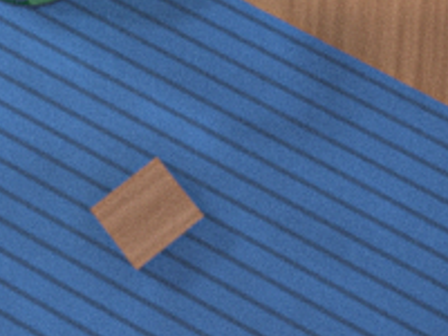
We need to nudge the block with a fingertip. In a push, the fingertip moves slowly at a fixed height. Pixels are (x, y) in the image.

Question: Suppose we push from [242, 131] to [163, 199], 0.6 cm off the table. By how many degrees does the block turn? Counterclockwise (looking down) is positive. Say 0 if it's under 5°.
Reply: 0
